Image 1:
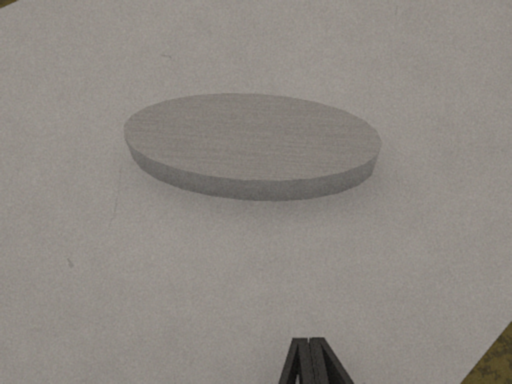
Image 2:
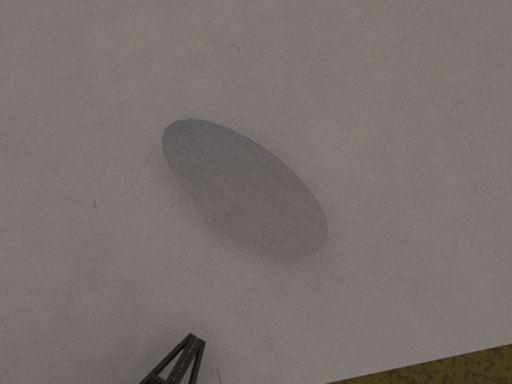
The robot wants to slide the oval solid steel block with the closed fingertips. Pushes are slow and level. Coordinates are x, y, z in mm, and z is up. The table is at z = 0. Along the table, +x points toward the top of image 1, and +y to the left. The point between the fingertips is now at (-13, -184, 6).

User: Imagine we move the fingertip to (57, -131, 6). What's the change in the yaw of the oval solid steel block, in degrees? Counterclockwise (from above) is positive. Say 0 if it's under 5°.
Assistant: -10

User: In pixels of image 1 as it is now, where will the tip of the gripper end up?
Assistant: (150, 160)

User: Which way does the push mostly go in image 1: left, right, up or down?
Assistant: up

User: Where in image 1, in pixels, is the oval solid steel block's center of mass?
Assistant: (250, 145)

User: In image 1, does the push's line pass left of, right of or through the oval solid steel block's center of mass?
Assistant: Left of it

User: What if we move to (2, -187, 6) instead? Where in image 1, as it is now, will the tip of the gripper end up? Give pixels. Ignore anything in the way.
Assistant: (313, 300)

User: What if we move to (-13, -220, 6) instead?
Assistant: (436, 351)
